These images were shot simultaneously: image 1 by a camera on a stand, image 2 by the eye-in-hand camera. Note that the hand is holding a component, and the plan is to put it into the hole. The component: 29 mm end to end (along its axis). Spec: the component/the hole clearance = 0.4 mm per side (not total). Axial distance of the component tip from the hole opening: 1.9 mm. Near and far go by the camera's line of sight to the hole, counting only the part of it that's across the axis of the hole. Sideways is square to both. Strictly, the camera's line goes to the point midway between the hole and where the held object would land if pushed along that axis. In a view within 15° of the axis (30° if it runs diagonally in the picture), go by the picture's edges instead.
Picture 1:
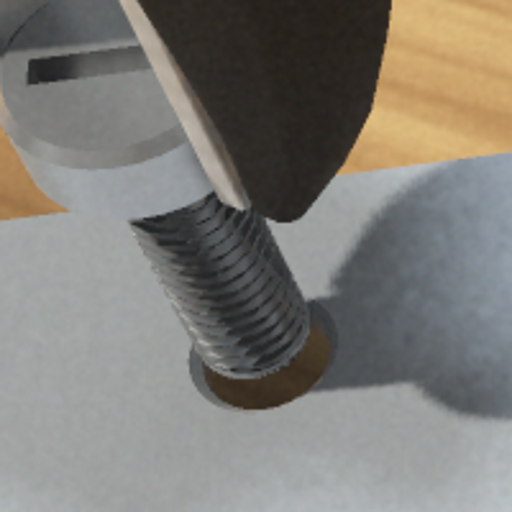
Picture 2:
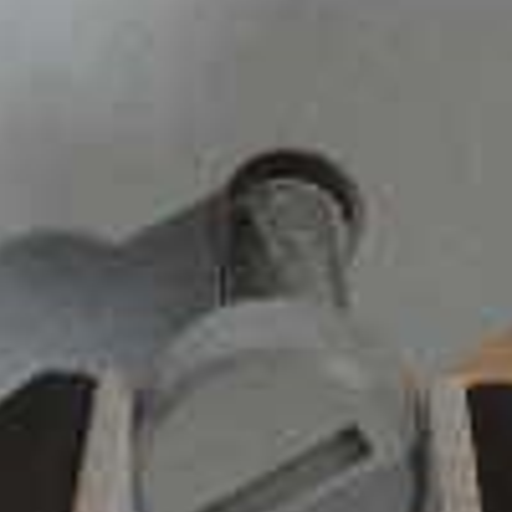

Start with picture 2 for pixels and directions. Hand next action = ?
It's lined up and straight, so guide it straight in.
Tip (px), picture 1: [255, 333]
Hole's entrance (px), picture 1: [263, 350]
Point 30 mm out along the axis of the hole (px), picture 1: [119, 71]
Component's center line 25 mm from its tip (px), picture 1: [136, 103]
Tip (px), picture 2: [285, 232]
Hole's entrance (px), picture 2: [285, 218]
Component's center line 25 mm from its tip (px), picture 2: [279, 444]
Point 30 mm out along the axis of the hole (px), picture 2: [279, 476]
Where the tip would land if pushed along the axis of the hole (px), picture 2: [286, 219]
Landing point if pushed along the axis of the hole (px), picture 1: [263, 349]
